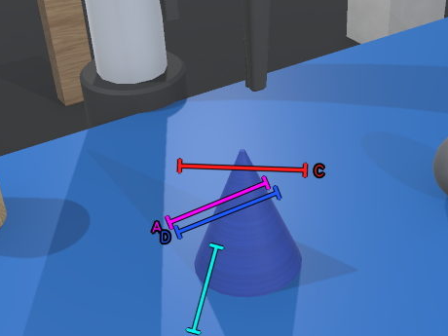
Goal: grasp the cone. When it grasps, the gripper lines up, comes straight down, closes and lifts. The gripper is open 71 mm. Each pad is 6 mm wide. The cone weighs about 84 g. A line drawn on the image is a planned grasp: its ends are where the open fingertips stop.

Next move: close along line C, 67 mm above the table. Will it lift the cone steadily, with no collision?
Yes
